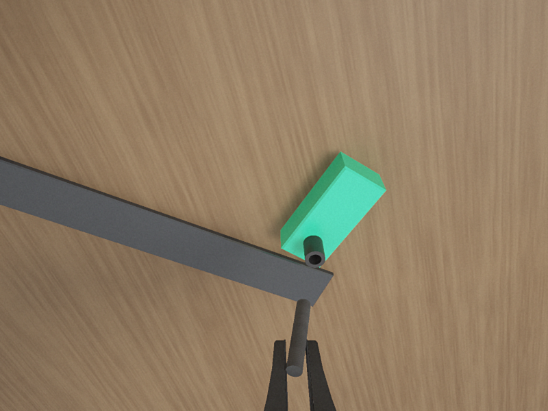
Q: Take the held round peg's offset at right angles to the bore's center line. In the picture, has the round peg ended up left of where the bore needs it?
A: Yes
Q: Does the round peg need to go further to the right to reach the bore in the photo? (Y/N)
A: Y
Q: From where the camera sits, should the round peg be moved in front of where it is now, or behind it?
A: behind
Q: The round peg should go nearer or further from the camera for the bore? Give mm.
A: Further, 4.7 mm.
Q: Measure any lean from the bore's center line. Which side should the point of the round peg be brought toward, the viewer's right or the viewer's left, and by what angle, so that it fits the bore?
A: The viewer's left, 9°
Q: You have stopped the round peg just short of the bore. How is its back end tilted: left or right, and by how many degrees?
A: Left, 9°
